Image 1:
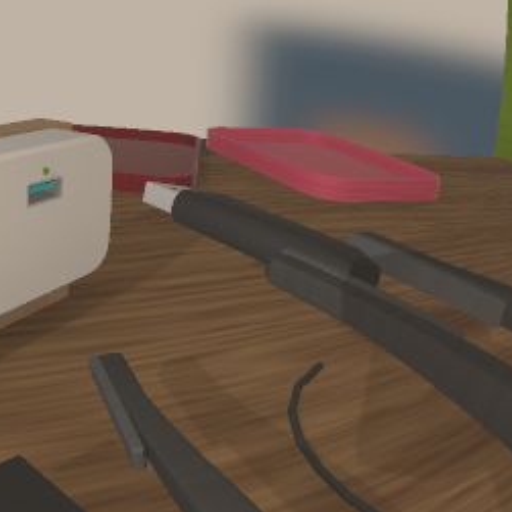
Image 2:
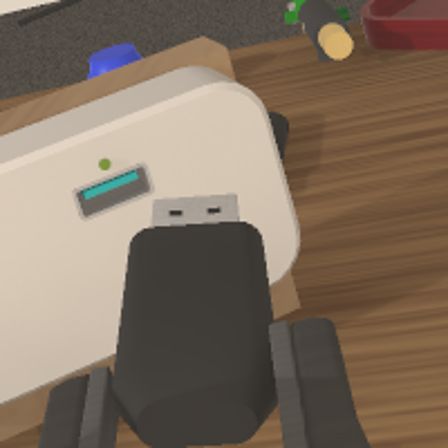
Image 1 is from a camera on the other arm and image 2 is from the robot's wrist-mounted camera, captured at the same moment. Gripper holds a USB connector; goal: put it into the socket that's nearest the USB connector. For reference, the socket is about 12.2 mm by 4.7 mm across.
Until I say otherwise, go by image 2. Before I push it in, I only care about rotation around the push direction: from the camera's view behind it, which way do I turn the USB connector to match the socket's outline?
Counterclockwise
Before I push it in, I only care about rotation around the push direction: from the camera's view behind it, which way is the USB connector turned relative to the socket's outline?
Clockwise
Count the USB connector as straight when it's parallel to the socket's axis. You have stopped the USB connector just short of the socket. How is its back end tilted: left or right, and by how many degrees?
Left, 19°
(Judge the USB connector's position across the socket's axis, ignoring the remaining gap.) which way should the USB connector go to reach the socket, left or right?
left
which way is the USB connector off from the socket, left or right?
right
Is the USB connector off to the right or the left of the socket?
It's off to the right.
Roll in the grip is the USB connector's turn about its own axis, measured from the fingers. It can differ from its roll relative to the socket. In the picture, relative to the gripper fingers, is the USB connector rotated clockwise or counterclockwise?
It's rotated clockwise.
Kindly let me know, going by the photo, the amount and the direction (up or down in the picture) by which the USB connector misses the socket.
Up, 6 mm
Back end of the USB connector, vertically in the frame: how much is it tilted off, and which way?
5°, down
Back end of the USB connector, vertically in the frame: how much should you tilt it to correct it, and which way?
5°, up
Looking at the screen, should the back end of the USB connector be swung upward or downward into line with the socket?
upward
